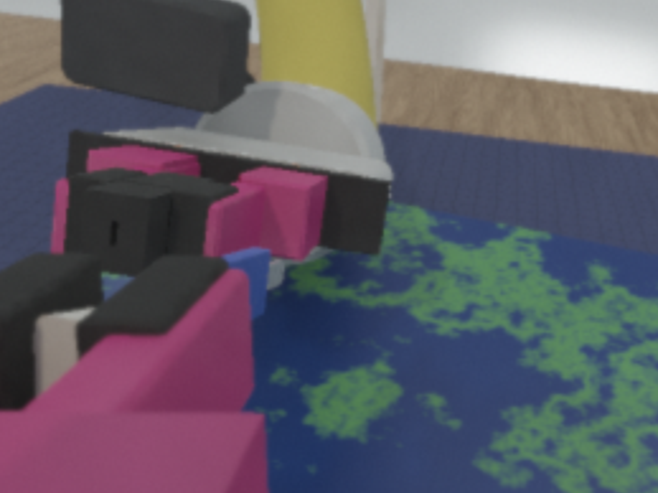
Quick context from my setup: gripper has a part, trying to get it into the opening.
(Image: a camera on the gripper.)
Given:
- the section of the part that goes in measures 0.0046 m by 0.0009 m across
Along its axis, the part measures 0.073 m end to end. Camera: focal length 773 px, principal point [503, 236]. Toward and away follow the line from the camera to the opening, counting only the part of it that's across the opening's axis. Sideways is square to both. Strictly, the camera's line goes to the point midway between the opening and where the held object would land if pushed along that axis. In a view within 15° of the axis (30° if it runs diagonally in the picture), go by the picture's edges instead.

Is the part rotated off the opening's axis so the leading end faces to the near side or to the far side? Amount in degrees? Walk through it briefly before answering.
If it were straight, the part would be seen about 17° from end-on
It's seen about 18° from end-on
Its tail end leans 18 - 17 = 1° to the far side, so its leading end points to the near side
So: near side, 1 degree
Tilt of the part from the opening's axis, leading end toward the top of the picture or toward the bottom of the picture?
down
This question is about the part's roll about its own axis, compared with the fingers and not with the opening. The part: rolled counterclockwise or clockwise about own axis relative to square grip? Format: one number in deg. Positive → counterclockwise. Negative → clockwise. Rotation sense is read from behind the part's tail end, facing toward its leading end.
-6
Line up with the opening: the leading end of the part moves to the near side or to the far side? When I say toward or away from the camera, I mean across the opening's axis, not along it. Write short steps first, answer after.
Leading end at [282, 270], opening at [113, 234]
Gap along the axis ≈ 0.7 mm
Pushed straight in, it lands at [283, 269]
Its miss has a component of 122.0 px to the near side
Scale that way ≈ 5.18 px/mm
Offset = 122.0 / 5.18 = 23.6 mm
So: far side
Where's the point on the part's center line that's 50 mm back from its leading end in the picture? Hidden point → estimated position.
[166, 318]
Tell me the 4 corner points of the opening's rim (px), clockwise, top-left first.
[111, 221], [118, 222], [115, 246], [109, 246]
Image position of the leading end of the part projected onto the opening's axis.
[112, 234]
